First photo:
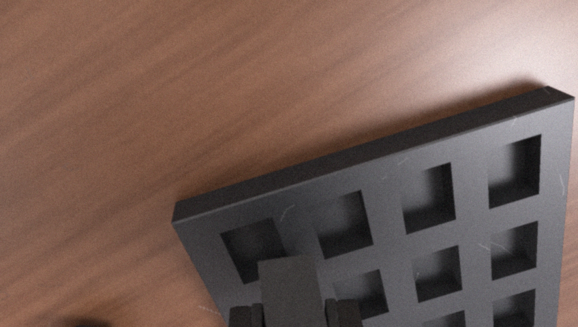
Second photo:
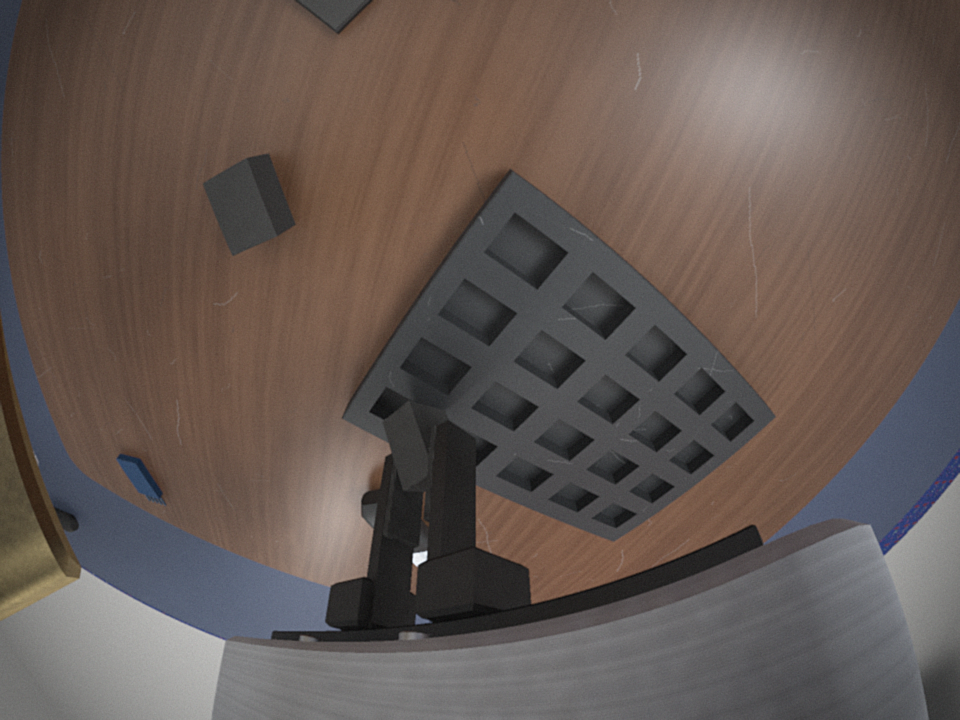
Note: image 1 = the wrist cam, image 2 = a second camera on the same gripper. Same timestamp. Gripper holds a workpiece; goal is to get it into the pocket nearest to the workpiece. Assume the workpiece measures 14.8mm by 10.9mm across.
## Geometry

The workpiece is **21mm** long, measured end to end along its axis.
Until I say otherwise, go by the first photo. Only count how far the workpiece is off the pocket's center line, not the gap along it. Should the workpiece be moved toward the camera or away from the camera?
toward the camera
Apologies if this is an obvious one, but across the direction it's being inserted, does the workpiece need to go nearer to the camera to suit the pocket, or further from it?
nearer
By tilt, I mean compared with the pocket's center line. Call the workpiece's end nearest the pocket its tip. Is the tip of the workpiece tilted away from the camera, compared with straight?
No
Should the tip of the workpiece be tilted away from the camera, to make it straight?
Yes
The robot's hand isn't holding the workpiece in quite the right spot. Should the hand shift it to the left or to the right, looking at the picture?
It should shift it to the left.
